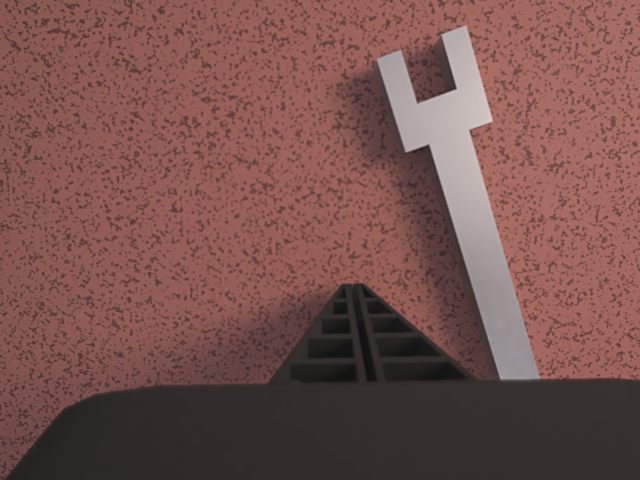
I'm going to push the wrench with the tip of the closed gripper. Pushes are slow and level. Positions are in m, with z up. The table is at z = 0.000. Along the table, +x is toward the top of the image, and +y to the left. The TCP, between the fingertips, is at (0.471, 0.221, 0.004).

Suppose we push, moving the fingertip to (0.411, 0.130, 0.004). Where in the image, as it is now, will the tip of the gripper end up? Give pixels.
(571, 441)

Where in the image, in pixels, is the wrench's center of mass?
(478, 254)

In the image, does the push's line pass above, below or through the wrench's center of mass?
Below it

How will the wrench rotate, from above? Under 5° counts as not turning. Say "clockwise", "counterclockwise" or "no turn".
counterclockwise
